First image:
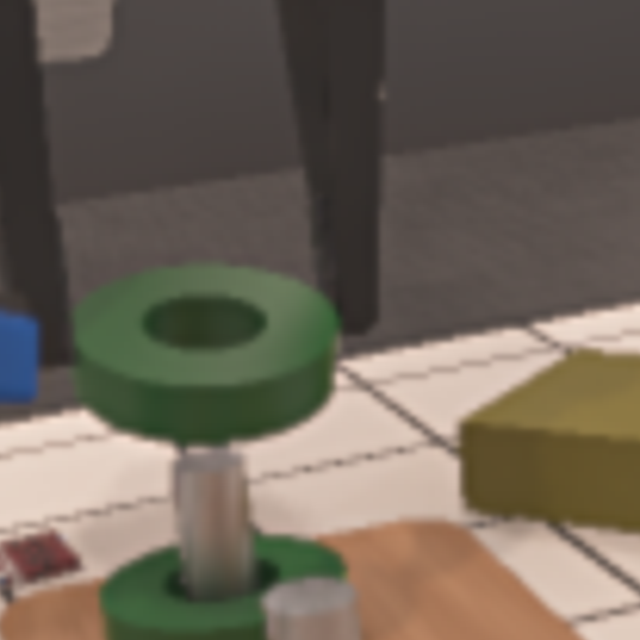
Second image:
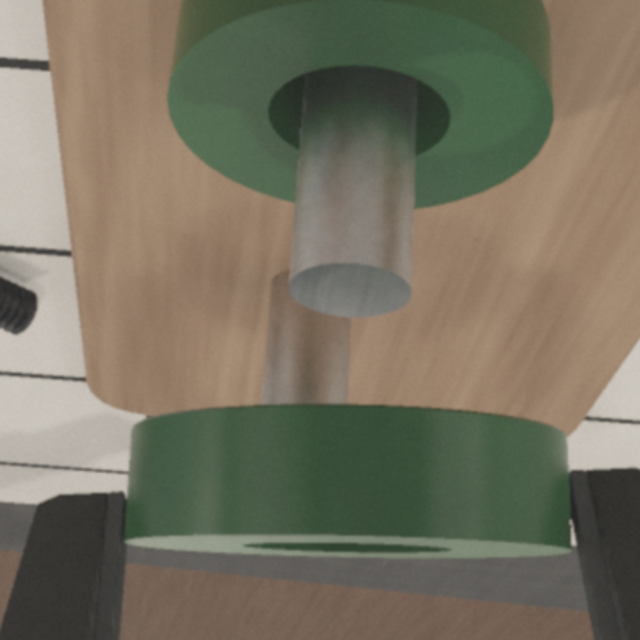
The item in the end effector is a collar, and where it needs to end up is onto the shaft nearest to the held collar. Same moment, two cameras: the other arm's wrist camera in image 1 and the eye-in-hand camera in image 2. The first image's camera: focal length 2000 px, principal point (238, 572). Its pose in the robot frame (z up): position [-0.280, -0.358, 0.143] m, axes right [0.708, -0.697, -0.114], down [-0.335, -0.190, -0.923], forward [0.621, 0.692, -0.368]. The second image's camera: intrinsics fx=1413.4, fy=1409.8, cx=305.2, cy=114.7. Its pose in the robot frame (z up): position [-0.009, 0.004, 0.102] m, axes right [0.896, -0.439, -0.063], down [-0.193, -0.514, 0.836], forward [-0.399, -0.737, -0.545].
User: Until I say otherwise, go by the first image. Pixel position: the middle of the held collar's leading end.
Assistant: (204, 381)
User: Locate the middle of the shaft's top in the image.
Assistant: (206, 460)
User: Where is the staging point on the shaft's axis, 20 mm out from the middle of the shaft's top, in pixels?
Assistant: (192, 346)
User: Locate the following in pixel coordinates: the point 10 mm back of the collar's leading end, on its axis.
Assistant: (204, 327)
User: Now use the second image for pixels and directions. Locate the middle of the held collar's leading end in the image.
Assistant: (348, 434)
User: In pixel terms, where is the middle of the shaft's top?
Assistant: (350, 291)
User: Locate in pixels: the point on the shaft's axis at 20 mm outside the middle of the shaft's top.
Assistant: (340, 477)
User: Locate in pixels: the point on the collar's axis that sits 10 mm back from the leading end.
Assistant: (347, 537)
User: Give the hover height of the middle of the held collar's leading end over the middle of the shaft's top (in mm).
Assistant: 15 mm
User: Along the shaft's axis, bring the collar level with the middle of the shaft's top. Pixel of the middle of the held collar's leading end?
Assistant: (354, 303)
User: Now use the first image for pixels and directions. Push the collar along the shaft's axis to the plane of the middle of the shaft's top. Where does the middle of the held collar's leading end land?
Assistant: (215, 464)
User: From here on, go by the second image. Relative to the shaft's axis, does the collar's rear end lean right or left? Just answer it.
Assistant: right
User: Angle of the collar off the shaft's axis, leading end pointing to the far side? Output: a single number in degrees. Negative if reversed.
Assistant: -14
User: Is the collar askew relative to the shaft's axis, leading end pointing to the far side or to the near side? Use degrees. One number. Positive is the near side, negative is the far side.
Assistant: 14
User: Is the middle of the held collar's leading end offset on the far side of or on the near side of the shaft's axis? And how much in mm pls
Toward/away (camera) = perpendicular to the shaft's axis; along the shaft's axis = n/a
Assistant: far side, 3 mm
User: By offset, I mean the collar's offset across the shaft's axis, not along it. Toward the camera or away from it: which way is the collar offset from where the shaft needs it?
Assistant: Away
